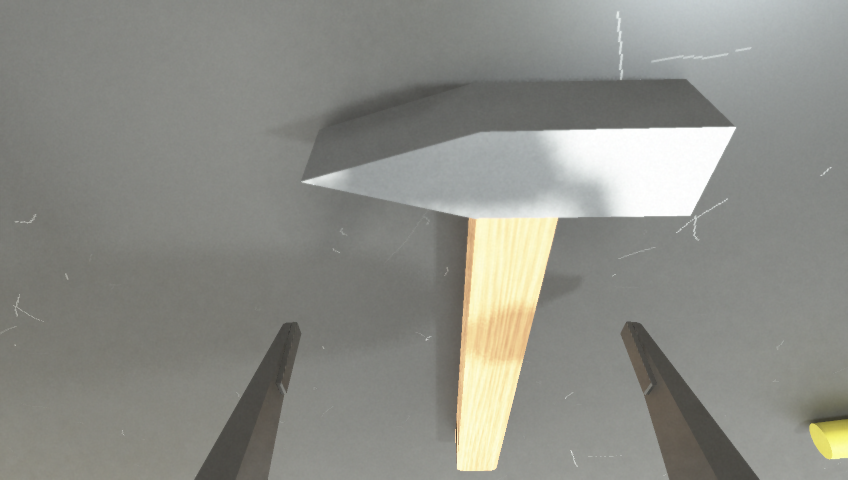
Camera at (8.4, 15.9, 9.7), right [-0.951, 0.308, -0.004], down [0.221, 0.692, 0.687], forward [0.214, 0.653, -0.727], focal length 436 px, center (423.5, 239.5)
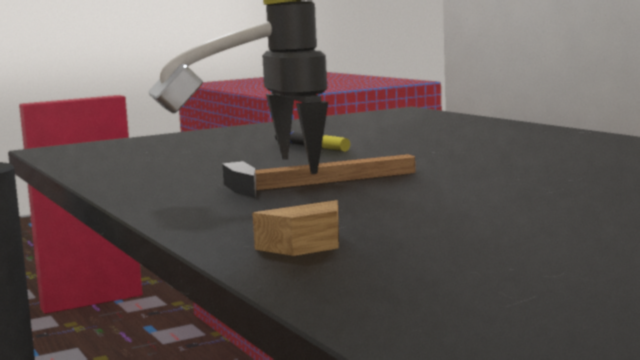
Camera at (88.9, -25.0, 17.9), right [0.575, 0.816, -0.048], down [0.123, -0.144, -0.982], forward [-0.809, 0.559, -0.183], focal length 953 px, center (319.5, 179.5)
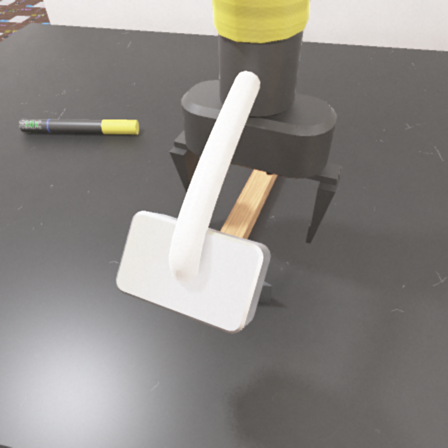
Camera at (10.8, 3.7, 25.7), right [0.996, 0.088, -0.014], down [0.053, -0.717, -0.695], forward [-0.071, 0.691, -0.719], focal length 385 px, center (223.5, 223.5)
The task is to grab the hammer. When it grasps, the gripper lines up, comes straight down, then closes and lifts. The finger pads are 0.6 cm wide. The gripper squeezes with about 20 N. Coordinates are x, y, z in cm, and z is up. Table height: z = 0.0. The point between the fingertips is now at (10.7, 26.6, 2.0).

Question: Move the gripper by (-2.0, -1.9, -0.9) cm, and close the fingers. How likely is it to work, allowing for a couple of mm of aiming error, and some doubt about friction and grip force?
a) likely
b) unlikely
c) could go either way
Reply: a

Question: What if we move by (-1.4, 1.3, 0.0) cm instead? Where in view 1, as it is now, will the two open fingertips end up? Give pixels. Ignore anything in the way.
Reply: (358, 342) and (668, 342)

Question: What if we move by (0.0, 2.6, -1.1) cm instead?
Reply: (341, 341) and (613, 341)

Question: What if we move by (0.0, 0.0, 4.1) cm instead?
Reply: (262, 474) and (680, 474)

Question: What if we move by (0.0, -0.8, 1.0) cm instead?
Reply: (276, 340) and (634, 340)
